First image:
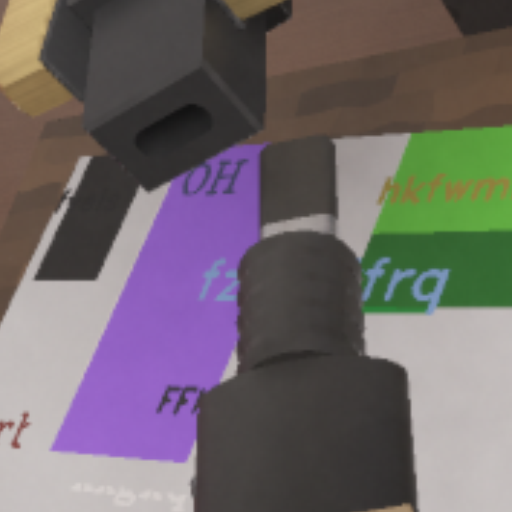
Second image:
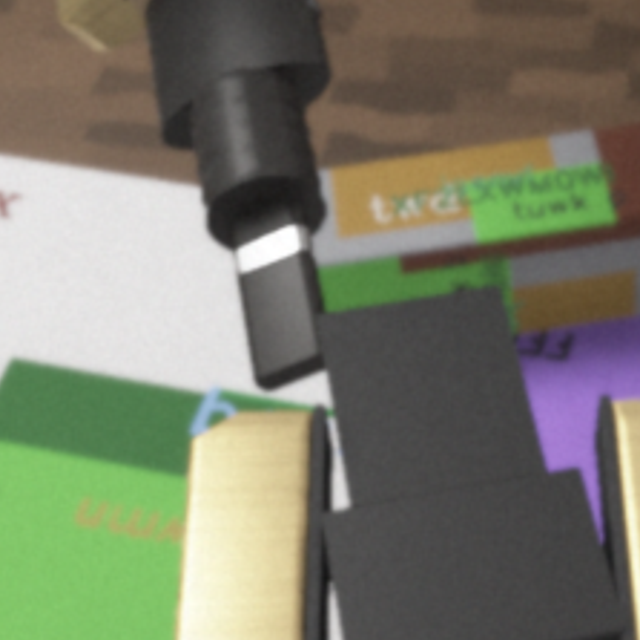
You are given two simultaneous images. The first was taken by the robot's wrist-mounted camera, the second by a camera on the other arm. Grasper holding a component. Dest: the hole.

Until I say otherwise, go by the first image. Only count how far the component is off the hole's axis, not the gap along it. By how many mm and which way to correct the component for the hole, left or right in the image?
9 mm left
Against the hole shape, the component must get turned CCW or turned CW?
CCW
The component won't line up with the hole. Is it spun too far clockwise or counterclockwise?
It's spun 20° too far clockwise.
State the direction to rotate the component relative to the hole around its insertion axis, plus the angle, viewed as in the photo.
counterclockwise, 20°
